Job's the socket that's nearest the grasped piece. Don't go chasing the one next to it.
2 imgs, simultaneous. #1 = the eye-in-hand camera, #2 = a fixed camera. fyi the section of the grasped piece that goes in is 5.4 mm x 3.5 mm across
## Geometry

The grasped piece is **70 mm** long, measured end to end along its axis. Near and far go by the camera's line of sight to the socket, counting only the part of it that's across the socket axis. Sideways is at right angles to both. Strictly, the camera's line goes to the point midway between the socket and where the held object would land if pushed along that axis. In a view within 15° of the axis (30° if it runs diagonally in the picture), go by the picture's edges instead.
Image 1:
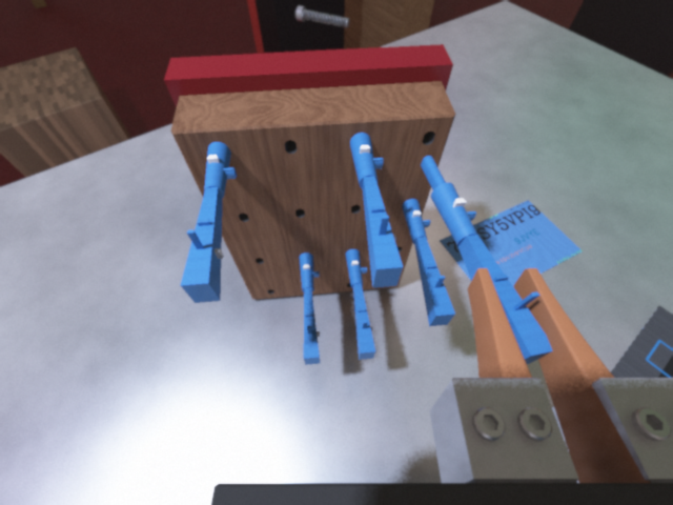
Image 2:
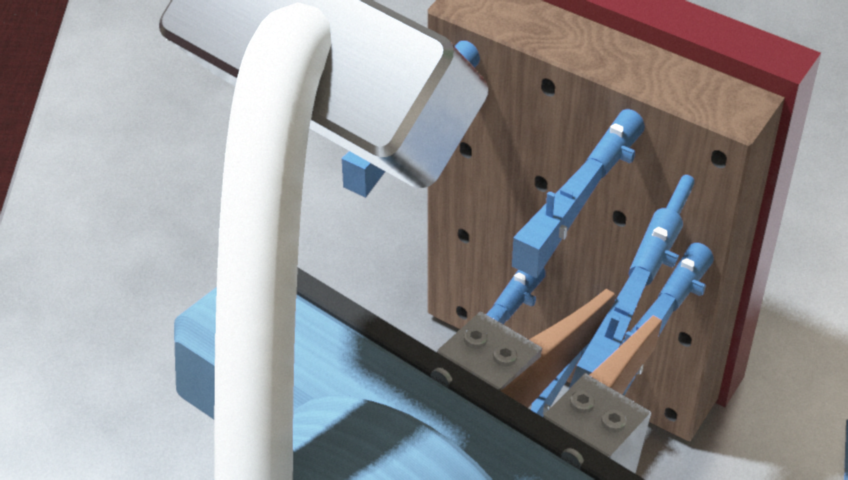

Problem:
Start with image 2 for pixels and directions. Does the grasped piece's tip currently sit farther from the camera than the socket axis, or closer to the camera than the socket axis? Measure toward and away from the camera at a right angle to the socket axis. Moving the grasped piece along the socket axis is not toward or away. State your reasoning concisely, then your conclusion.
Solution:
Image 2: leading end at (687, 182), socket at (718, 159)
Image 1: leading end at (426, 161), socket at (428, 138)
Let g be the gap along the axis, d the offset away from image 2's camera, and s the offset to the right in image 2
s ≈ -3.0 mm
In image 2 it looks 9.3 mm out along the axis: 0.74 g + 0.68 d = 9.3
In image 1 it looks -3.3 mm across the axis (right is positive): -0.71 d + 0.7 s = -3.3
Solving: g = 11.0 mm, d = 1.7 mm
Answer: Farther
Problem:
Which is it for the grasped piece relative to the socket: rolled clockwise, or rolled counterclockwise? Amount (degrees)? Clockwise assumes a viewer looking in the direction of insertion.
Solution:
Clockwise, 8°
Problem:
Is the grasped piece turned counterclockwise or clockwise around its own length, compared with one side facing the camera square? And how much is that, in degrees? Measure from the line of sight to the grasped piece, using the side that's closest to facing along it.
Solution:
Counterclockwise, 4°
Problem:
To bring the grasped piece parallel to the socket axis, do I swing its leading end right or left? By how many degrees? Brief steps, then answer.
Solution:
Leading end at (687, 182)
50 mm back along its center line: (617, 322)
If it were straight, that would be at (593, 311)
The difference has a component of 25.9 px right
At about 4.27 px/mm, that's 25.9 / 4.27 = 6.1 mm
Its back end leans asin(6.1 / 50) = 7° that way, so its leading end points left
Answer: Right, 7°
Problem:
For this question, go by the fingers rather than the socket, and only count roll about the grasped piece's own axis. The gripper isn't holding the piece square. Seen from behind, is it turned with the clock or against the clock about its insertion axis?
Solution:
It's turned with the clock.
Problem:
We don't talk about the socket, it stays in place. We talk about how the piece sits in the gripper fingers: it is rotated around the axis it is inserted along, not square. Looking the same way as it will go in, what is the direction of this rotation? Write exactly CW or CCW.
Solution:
CW
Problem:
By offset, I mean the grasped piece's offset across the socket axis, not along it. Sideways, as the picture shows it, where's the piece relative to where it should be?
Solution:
Too far left
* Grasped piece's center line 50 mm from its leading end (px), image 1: (491, 286)
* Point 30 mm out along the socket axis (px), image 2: (665, 232)
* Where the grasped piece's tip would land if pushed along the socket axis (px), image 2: (706, 156)
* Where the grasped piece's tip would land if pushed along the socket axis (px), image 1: (419, 140)
